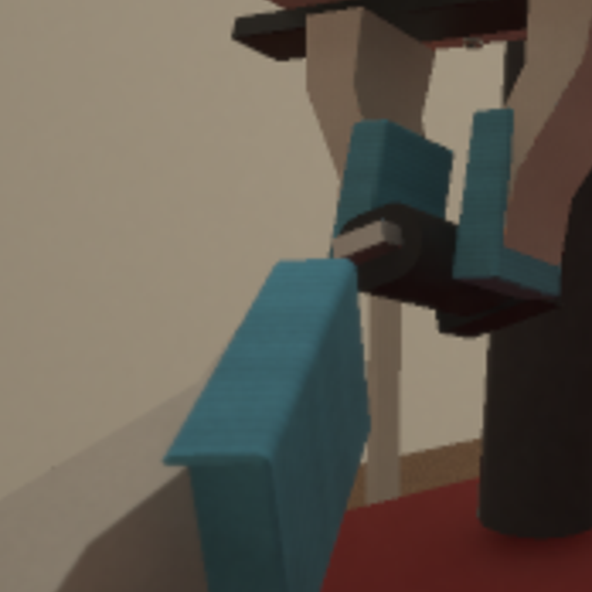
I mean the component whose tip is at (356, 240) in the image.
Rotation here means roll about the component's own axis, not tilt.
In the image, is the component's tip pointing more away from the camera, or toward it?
Toward

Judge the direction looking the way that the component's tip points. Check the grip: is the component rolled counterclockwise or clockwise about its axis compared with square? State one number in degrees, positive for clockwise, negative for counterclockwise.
+19

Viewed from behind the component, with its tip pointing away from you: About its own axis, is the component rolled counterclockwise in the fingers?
No

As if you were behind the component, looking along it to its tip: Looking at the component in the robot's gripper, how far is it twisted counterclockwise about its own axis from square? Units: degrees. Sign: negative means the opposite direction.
-19

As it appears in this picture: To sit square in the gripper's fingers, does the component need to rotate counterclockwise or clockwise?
Clockwise
